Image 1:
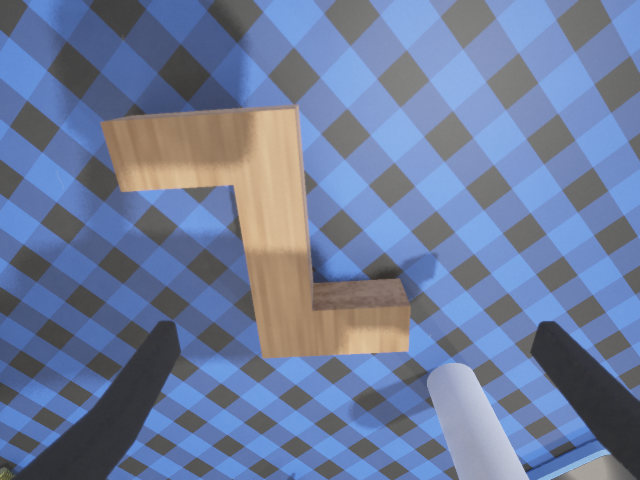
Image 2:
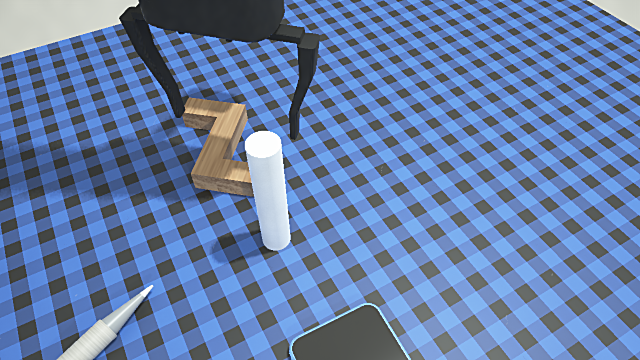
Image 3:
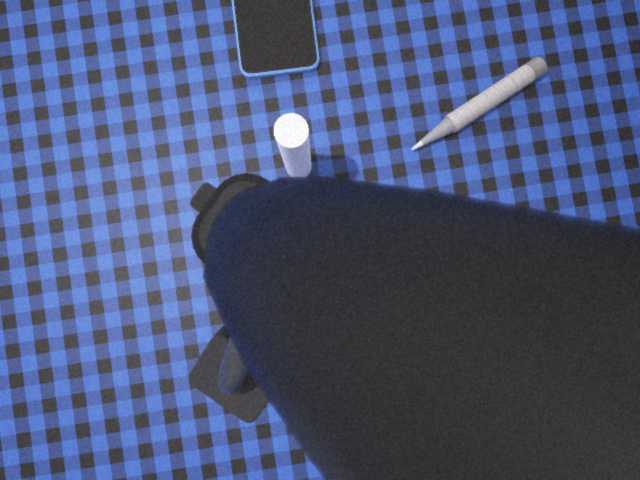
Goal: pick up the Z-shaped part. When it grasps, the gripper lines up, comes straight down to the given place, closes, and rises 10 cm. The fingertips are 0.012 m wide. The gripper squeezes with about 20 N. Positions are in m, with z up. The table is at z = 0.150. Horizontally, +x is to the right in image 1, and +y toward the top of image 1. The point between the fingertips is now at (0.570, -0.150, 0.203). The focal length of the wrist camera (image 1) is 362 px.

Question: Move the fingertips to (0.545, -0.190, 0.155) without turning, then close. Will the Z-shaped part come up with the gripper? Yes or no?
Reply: No

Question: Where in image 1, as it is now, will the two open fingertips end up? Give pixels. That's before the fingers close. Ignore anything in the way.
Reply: (176, 339) and (397, 339)
